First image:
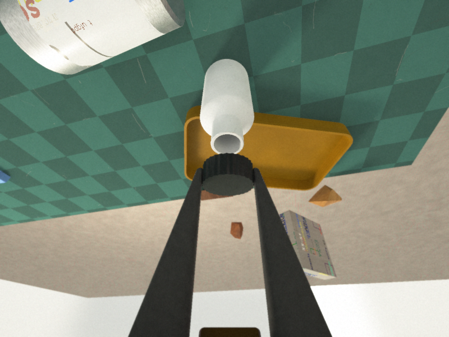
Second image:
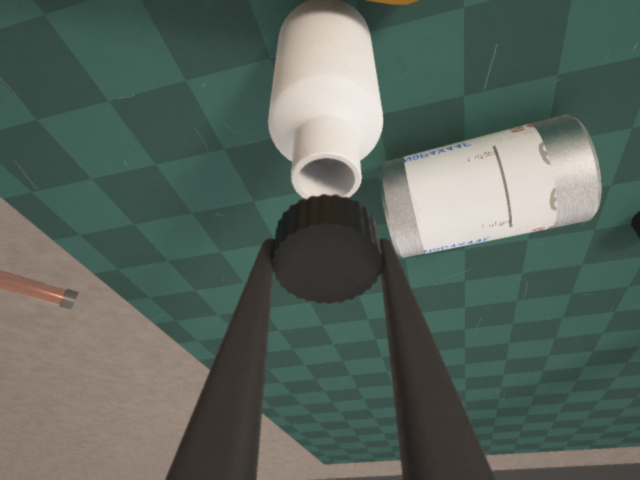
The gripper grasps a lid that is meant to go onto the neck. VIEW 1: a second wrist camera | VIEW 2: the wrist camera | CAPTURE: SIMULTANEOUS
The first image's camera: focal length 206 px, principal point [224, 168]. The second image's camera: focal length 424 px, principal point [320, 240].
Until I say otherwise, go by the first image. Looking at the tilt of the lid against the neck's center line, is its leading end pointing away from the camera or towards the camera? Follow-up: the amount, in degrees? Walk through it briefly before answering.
If it were straight, the lid would be seen about 49° from end-on
It's seen about 60° from end-on
Its tail end leans 60 - 49 = 11° away from the camera, so its leading end points towards the camera
So: Towards, 11 deg

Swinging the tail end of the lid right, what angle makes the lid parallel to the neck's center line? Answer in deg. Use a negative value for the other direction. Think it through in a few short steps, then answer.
Leading end at [227, 166]
10 mm back along its center line: [227, 182]
If it were straight, that would be at [228, 180]
The difference has a component of 0.2 px left
At about 1.85 px/mm, that's 0.2 / 1.85 = 0.1 mm
Its tail end leans asin(0.1 / 10) = 1° that way, so its leading end points right
So: 1

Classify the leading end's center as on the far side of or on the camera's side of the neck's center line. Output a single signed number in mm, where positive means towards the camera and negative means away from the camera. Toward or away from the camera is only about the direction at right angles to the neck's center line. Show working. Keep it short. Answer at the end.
The first image: leading end at [227, 166], neck at [227, 144]
The second image: leading end at [326, 236], neck at [326, 180]
Let g be the gap along the axis, d the offset away from the first image's camera, and s the offset to the right in the first image
s ≈ 0.1 mm
In the first image it looks 12.4 mm out along the axis: 0.68 g + 0.73 d = 12.4
In the second image it looks 15.2 mm out along the axis: 0.68 g - 0.73 d = 15.2
Solving: g = 20.3 mm, d = -1.9 mm
So: 1.9
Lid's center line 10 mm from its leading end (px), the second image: [327, 261]
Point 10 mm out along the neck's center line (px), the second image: [326, 204]
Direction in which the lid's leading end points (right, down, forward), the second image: [-0.01, -0.65, 0.76]
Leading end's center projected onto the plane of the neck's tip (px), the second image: [325, 185]
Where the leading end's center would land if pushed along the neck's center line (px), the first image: [227, 142]
